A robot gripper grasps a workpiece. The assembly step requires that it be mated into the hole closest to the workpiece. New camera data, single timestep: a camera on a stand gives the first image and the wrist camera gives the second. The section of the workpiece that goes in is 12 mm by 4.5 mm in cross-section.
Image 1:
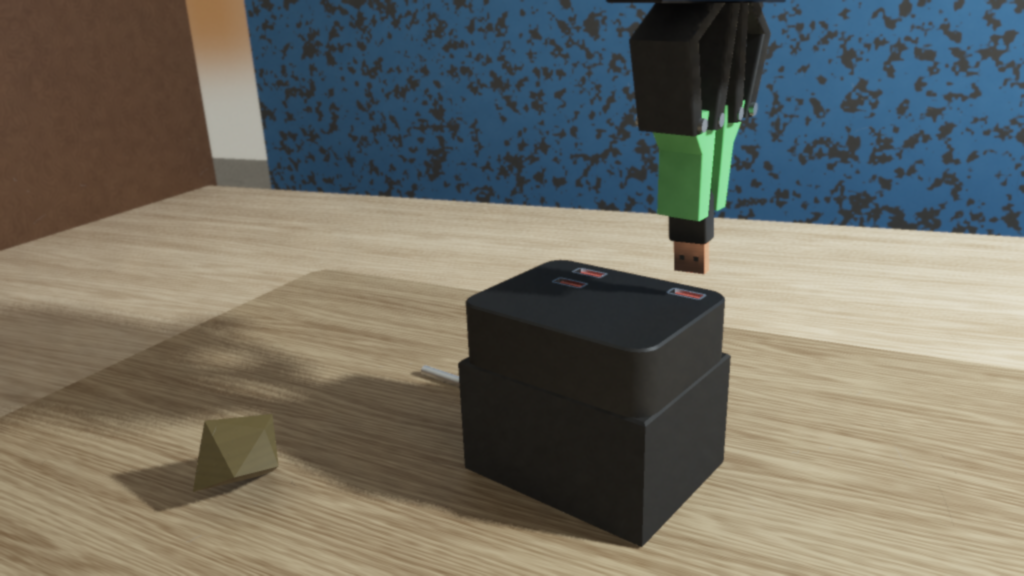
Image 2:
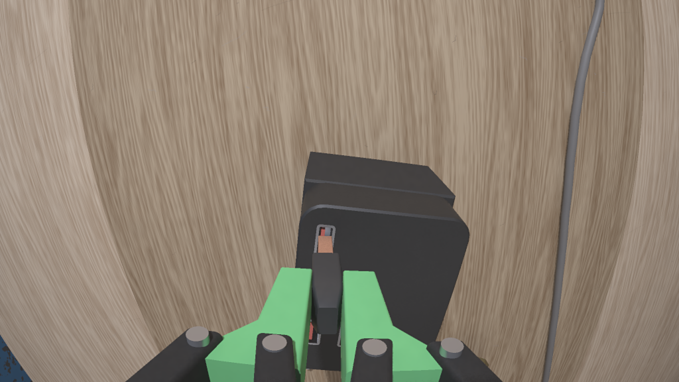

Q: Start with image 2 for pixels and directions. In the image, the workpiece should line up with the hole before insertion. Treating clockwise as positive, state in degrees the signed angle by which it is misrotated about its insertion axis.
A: -4°
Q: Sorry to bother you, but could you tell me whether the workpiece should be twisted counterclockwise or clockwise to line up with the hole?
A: Clockwise
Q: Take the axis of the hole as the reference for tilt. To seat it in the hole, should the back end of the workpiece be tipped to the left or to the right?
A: left
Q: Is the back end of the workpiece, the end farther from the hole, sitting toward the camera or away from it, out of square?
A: Away from it
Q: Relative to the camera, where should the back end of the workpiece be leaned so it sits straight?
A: Toward the camera
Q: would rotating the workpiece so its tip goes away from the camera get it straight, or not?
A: yes
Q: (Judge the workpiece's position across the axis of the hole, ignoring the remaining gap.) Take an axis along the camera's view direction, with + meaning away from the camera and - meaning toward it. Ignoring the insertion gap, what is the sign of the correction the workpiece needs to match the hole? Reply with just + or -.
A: +
